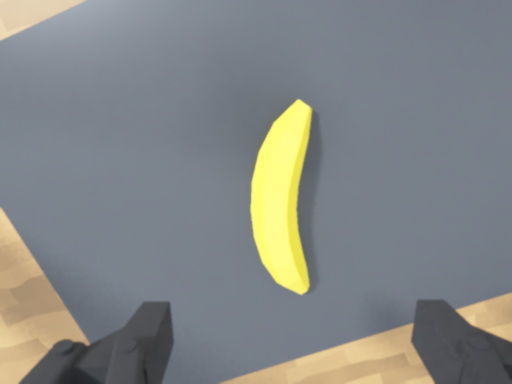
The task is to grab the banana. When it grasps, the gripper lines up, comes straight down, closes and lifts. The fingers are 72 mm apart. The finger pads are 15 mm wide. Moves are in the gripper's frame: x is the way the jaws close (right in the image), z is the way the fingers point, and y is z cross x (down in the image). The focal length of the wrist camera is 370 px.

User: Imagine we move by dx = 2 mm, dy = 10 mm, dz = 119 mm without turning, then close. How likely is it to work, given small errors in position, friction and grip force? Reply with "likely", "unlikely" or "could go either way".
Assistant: could go either way

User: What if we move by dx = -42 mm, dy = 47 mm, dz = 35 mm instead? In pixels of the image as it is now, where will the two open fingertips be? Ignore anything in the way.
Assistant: (101, 362) and (268, 361)

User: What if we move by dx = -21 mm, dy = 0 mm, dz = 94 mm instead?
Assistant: (171, 209) and (305, 208)

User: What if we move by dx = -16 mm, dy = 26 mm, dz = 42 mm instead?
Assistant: (161, 311) and (330, 309)

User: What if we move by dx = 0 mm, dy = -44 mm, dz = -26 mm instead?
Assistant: (127, 220) and (498, 216)

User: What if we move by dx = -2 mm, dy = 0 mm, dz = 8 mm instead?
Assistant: (171, 306) and (397, 305)

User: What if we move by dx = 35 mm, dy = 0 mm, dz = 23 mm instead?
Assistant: (285, 281) and (487, 279)
